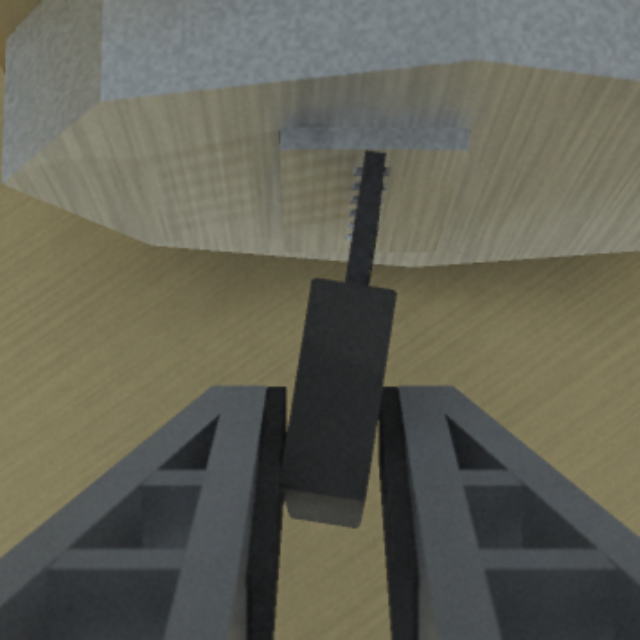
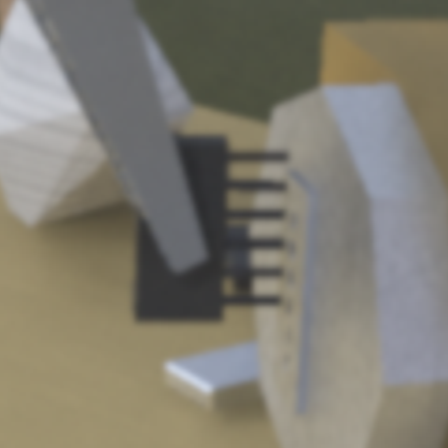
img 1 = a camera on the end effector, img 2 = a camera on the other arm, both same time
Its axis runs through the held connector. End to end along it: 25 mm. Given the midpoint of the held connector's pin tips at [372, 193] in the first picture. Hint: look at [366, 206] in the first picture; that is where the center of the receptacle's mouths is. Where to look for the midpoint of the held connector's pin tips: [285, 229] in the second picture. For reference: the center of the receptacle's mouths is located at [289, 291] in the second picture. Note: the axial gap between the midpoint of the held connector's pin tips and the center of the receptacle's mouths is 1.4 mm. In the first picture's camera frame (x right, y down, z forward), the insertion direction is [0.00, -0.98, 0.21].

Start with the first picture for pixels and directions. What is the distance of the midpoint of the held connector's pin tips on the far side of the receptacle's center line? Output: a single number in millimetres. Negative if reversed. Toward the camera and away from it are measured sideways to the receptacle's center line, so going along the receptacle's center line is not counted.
-11

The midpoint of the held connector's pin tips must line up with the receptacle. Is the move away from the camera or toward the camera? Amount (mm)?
11 mm away

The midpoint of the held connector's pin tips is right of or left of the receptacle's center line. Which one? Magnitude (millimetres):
0 mm

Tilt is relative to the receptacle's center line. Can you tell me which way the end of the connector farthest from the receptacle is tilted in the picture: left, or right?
Left

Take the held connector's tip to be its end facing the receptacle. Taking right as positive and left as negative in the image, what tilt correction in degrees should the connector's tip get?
-9°
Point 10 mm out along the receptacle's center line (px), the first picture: [366, 323]
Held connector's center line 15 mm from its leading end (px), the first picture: [343, 380]
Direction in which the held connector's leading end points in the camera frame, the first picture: [0.15, -0.97, 0.20]
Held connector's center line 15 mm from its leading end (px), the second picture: [196, 229]
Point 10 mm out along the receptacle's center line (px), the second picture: [232, 295]
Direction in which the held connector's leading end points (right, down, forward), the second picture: [1.00, 0.00, 0.10]
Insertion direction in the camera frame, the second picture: [0.97, -0.04, 0.24]
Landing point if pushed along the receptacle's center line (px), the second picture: [293, 228]
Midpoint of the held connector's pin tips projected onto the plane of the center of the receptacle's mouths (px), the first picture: [372, 175]
